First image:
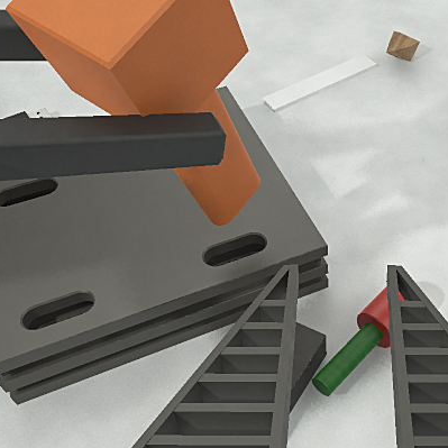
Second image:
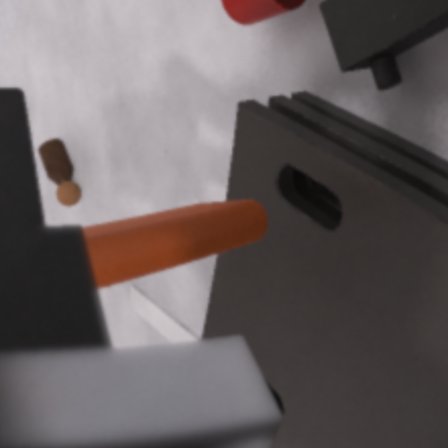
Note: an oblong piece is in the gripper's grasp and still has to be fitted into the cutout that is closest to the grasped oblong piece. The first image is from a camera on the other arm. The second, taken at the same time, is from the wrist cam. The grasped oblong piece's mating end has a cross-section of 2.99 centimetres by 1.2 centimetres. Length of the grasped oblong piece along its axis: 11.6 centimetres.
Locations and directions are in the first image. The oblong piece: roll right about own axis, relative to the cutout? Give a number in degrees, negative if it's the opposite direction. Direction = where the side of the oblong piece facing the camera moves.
27
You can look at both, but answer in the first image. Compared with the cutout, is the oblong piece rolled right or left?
Right
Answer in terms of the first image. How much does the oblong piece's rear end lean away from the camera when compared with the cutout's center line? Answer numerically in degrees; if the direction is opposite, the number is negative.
-13
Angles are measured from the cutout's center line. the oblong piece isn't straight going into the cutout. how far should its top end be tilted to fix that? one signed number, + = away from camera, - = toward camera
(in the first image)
+13°
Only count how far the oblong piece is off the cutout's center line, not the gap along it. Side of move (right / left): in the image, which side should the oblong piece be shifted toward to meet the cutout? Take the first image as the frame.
Left
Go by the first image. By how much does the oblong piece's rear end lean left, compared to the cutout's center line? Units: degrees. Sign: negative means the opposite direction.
12
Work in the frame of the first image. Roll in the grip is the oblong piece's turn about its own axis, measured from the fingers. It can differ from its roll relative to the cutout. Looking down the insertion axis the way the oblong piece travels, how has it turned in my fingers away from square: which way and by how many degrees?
Counterclockwise, 25 degrees
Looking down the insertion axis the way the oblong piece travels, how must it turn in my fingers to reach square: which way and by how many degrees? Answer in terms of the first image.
Clockwise, 25 degrees
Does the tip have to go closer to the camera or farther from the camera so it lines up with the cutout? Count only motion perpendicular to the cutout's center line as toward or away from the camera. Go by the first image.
Closer
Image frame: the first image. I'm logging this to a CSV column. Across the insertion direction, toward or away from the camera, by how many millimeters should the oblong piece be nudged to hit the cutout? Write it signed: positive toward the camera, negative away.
6.0
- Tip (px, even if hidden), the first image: (235, 199)
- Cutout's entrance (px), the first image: (234, 248)
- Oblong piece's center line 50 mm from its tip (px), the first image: (195, 131)
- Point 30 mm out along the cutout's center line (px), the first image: (226, 202)
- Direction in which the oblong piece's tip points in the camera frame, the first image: [0.13, 0.35, 0.93]
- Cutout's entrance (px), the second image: (307, 197)
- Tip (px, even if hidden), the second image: (228, 221)
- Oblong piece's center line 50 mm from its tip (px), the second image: (100, 253)
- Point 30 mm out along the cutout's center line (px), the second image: (228, 218)
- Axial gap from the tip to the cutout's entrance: 25.4 mm
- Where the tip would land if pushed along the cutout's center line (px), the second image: (293, 203)
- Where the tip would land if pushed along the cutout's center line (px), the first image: (242, 238)
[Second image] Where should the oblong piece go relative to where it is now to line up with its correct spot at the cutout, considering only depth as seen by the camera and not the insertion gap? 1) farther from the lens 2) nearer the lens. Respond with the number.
2
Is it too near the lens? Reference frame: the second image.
No
